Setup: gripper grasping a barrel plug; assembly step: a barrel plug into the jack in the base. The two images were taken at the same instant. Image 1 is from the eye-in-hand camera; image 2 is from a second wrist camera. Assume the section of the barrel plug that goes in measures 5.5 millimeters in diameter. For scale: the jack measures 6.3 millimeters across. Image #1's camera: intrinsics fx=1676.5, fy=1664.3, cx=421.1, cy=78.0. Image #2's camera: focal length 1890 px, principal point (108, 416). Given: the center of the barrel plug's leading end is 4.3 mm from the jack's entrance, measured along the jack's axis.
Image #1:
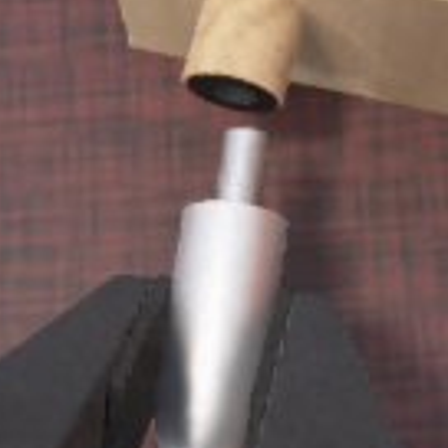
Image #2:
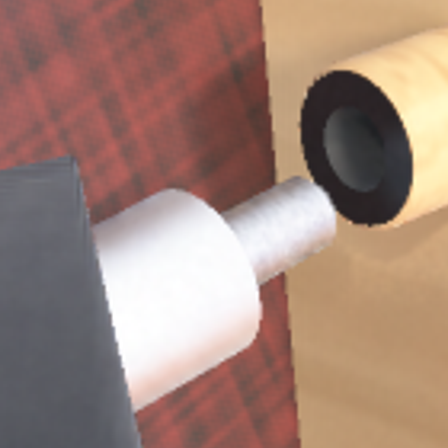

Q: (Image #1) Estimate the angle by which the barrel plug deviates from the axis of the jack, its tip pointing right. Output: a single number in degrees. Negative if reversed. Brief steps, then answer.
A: Tip at (248, 130)
30 mm back along its center line: (212, 378)
If it were straight, that would be at (183, 374)
The difference has a component of 29.1 px right
At about 8.97 px/mm, that's 29.1 / 8.97 = 3.2 mm
Its back end leans asin(3.2 / 30) = 6° that way, so its tip points left
Answer: -6
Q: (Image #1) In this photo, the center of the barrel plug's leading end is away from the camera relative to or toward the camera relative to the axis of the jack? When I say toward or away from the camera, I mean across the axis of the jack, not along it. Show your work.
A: Image #1: tip at (248, 130), jack at (232, 93)
Image #2: tip at (316, 207), jack at (355, 149)
Let g be the gap along the axis, d the offset away from image #1's camera, and s the offset to the right in image #1
s ≈ 3.0 mm
In image #1 it looks 3.8 mm out along the axis: 0.94 g + 0.34 d = 3.8
In image #2 it looks 2.9 mm across the axis (down is positive): -0.53 d + 0.85 s = 2.9
Solving: g = 4.3 mm, d = -0.7 mm
Answer: Toward
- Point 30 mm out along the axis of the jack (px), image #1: (166, 332)
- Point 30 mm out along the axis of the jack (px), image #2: (10, 280)
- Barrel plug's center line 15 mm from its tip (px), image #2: (155, 296)
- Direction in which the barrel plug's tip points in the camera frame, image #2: [0.77, -0.44, 0.45]
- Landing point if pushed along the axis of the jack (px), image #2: (360, 190)
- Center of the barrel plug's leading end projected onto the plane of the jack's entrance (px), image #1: (256, 97)
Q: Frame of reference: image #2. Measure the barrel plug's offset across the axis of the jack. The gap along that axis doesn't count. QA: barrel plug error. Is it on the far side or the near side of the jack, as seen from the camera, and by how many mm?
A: Far side, 1.0 mm
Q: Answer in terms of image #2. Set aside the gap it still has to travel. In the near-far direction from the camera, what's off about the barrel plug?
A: It's too far from the camera.
